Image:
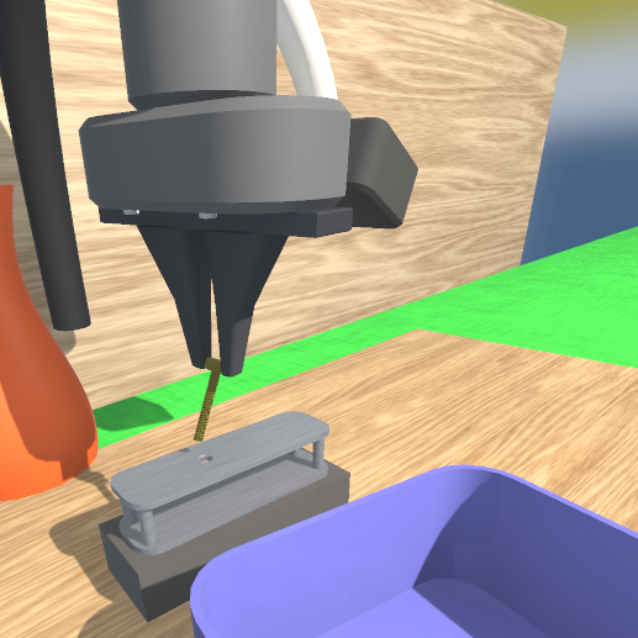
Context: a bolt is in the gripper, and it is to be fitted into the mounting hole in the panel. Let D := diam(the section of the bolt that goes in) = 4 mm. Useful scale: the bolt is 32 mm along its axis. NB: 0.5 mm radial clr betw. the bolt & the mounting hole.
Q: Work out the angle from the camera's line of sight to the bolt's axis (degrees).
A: 73.0°

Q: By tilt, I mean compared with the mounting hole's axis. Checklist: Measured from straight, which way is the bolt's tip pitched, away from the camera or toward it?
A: The tip is pitched 8.7° toward the camera.

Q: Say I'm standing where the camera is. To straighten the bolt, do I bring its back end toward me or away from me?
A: Toward

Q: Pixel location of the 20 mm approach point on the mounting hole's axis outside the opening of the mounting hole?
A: [200, 411]

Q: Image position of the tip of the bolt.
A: [198, 440]

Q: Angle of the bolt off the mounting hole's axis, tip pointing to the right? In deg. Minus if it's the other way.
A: -19.7

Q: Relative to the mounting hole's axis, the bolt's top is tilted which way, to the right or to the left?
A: right

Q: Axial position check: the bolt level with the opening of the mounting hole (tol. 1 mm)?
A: no

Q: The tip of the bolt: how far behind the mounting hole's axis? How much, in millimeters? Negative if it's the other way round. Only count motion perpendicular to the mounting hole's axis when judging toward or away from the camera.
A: 2.5

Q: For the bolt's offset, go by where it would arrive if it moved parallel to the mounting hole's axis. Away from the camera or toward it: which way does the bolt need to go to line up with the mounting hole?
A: toward

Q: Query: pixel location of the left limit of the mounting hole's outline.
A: [199, 458]

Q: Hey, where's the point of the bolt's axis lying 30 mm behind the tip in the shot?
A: [217, 366]

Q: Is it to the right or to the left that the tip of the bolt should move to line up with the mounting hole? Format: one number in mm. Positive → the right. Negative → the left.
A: 2.2

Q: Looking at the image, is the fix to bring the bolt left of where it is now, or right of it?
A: The fix is to bring it right.

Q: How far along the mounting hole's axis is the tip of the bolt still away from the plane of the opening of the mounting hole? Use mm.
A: 7.0 mm
